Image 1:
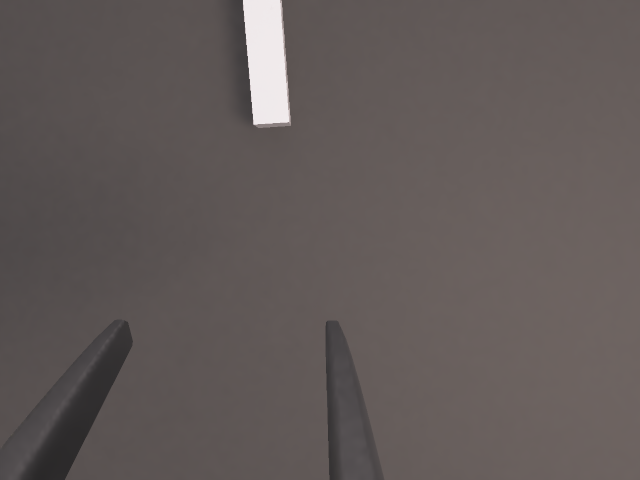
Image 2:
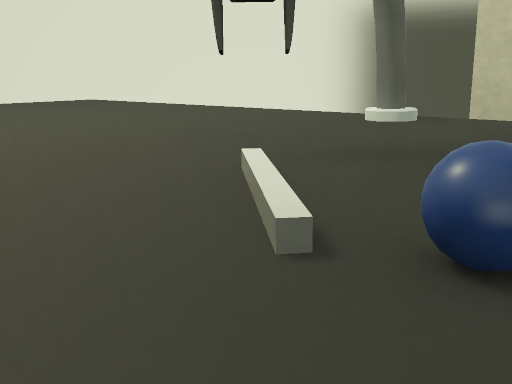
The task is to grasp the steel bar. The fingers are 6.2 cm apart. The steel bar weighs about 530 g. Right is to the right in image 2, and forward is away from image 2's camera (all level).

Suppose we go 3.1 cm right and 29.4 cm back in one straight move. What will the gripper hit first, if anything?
Nothing
